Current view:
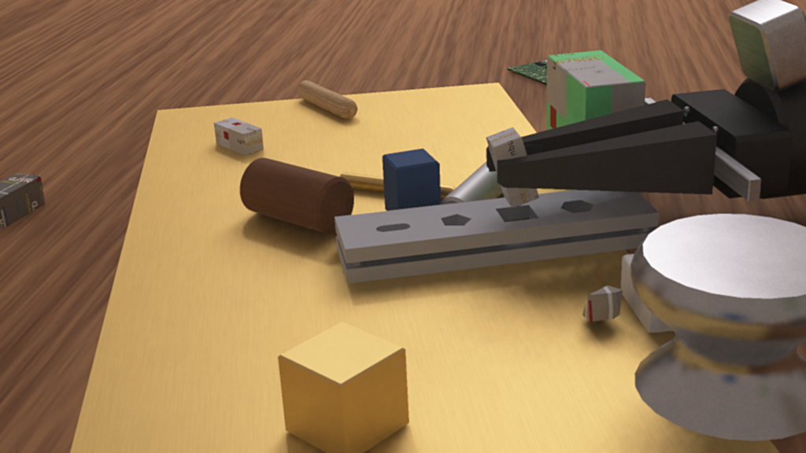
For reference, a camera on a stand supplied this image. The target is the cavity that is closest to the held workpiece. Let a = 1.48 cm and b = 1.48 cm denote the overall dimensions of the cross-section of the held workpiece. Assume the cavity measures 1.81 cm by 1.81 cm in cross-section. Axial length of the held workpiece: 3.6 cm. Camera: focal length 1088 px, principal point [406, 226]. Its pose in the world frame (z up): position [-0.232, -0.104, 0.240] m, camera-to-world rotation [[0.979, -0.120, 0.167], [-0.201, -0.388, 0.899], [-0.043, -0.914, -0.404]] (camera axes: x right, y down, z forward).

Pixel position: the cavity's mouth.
[516, 213]
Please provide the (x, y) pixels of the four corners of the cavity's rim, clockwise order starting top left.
[495, 208], [528, 204], [539, 218], [504, 222]
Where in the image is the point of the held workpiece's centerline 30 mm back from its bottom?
[506, 146]
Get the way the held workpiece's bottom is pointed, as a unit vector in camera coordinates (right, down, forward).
[0.31, 0.83, 0.46]
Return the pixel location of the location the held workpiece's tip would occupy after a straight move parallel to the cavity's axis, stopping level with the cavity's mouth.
[521, 212]
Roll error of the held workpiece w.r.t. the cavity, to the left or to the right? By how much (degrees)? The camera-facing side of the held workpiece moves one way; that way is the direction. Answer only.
0 degrees
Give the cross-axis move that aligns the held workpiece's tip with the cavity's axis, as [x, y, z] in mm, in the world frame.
[-2.6, 0.0, 0.0]
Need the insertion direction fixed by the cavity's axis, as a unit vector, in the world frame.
[0.00, 0.00, -1.00]
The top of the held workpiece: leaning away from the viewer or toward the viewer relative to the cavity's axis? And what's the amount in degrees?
toward, 7 degrees
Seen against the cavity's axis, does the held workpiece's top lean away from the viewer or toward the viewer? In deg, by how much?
toward, 7 degrees
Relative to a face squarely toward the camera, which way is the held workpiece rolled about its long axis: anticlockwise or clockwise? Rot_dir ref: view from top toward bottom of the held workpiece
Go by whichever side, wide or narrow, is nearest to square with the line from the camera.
anticlockwise
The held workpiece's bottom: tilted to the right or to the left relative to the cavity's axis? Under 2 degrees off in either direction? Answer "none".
right
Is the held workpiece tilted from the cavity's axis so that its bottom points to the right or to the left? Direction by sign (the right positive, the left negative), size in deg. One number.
15
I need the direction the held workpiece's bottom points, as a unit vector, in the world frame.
[0.28, 0.03, -0.96]
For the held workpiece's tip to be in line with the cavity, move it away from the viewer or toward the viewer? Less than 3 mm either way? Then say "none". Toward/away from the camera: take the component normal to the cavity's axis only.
none
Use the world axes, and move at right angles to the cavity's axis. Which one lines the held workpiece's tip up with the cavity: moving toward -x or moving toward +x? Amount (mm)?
-x, 3 mm
